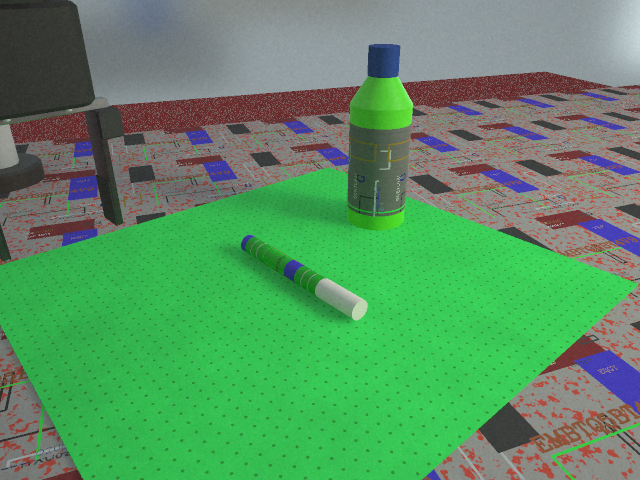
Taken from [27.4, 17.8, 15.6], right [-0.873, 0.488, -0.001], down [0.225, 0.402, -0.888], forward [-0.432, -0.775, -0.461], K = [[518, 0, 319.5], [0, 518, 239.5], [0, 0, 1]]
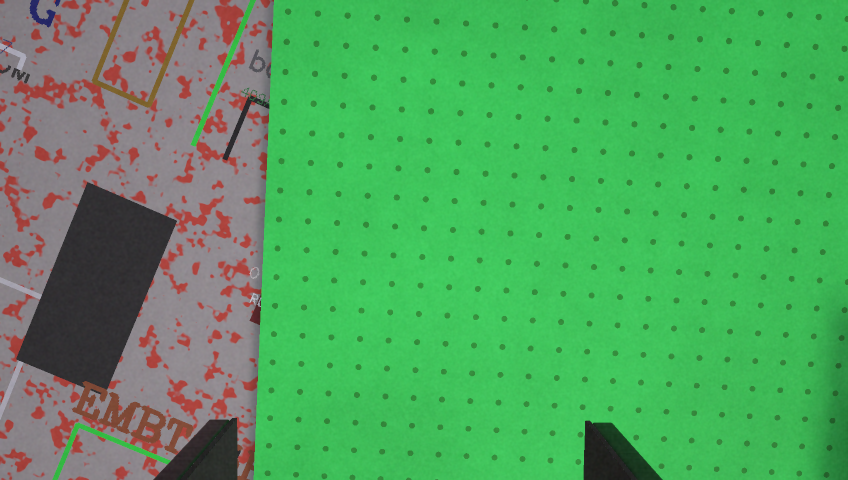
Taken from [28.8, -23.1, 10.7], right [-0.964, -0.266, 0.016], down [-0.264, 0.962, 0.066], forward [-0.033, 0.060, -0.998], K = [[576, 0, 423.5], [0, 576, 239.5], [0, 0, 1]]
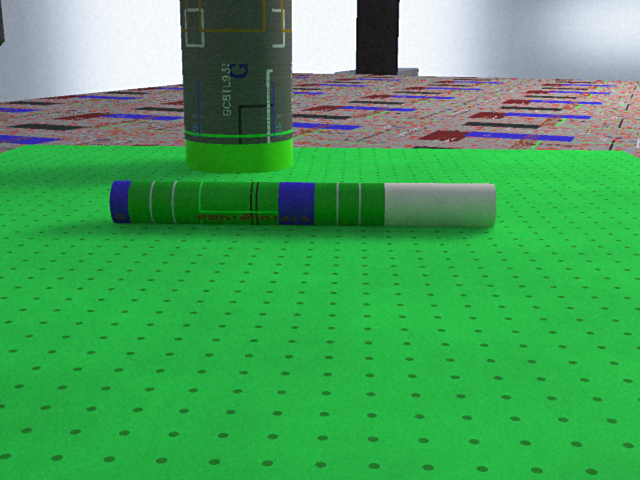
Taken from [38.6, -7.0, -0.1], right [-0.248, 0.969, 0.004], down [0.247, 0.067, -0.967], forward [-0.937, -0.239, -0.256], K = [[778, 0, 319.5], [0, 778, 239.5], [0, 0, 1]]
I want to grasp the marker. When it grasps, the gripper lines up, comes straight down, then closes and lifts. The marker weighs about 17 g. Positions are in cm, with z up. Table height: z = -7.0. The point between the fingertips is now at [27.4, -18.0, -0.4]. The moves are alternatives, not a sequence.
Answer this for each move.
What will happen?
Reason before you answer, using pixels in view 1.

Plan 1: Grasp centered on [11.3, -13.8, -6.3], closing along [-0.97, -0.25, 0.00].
Open fingertips: [270, 294] and [333, 263]
Their height above the table: 0.7 cm
Way in: clear.
The fingers overlap it by 0.9 cm from their tips.
Width at the pads: 1.6 cm
Once gripped, the pads press on it head-on.
Weight: about 17 g
Center of mass: [298, 273], 0.8 cm horizontally from the middle of where it's gripped
The pads can hold that.
Answer: It's held firmly, and lifts cleanly.

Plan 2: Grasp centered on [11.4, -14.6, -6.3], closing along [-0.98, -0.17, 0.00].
Open fingertips: [263, 289] and [330, 261]
Their height above the table: 0.7 cm
Way in: clear.
The fingers overlap it by 0.9 cm from their tips.
Width at the pads: 1.6 cm
Once gripped, the pads press on it head-on.
Weight: about 17 g
Center of mass: [298, 273], 0.0 cm horizontally from the middle of where it's gripped
The pads can hold that.
Answer: It's held firmly, and lifts cleanly.

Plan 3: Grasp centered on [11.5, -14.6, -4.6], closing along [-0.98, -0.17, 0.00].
Open fingertips: [260, 270] and [329, 244]
Their height above the table: 2.4 cm
Way in: clear.
Between the pads: nothing. They close 0.8 cm short of it.
Answer: The fingers miss it, and close on air.

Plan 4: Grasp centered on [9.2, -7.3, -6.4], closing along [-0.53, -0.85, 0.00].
Open fingertips: [372, 344] and [368, 288]
Their height above the table: 0.6 cm
Way in: clear.
The fingers overlap it by 1.1 cm from their tips.
They meet a corner or a slope.
That's too steep for friction to hold.
Answer: It slips out as the fingers close.

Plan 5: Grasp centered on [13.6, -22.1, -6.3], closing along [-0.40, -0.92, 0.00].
Open fingertips: [239, 226] and [236, 261]
Their height above the table: 0.7 cm
Way in: clear.
The fingers overlap it by 0.9 cm from their tips.
They only catch its edge, so the first finger pushes it aside.
Answer: A finger catches its edge, and pushes it aside.
